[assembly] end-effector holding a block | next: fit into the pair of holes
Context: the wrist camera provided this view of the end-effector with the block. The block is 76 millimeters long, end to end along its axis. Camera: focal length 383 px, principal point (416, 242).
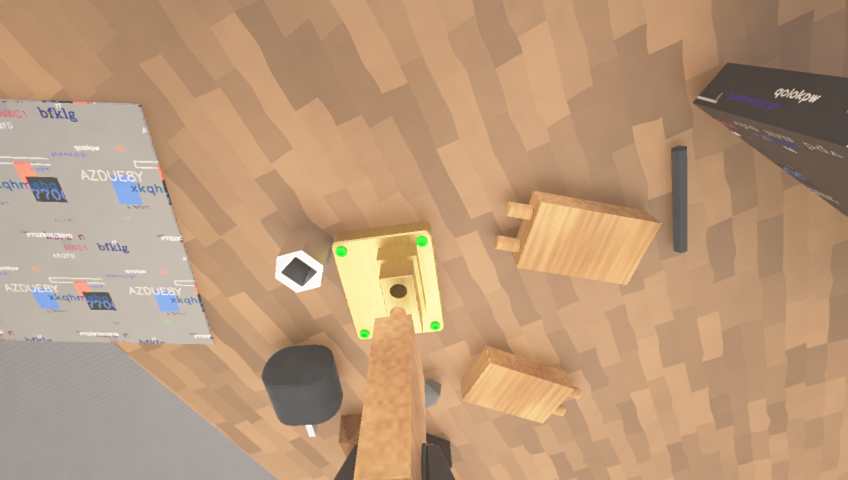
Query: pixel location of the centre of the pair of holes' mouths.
(401, 307)
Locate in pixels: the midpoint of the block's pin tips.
(401, 329)
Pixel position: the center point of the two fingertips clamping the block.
(396, 450)
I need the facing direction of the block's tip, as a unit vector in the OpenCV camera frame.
[-0.01, -0.49, 0.87]
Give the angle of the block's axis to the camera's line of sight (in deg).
42 degrees
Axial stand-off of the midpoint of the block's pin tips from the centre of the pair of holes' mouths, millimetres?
15.7 mm
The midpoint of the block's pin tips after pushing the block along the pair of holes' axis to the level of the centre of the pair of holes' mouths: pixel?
(402, 306)
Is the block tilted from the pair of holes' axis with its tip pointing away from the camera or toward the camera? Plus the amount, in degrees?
0 degrees
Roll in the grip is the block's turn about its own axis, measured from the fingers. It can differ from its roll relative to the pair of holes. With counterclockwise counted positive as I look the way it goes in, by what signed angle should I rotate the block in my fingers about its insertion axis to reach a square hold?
-8°
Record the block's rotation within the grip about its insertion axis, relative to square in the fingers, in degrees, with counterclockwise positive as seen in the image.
+8°
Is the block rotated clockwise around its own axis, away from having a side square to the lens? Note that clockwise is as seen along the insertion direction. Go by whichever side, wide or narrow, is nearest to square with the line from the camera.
no
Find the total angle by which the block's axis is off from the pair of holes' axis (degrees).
0 degrees
